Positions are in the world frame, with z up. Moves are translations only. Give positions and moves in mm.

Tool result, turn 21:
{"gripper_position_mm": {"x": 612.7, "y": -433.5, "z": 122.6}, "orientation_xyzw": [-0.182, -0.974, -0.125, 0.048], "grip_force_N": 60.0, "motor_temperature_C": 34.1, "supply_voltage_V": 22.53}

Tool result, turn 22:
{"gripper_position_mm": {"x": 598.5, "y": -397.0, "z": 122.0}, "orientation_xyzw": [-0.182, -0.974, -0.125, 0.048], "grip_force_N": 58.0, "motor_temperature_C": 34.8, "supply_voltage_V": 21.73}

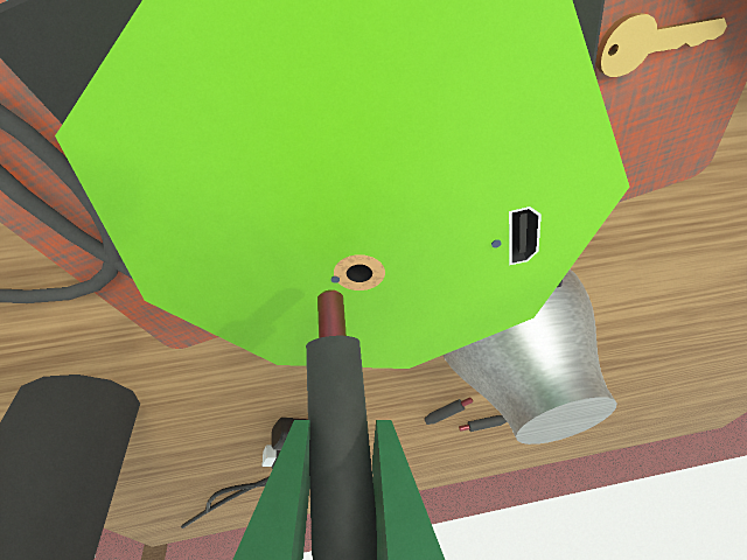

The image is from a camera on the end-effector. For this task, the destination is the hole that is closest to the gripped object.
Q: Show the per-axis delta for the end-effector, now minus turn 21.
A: {"x": -14.2, "y": 36.5, "z": -0.6}
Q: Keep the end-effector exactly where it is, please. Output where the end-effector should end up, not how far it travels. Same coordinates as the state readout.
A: {"x": 598.5, "y": -397.0, "z": 122.0}
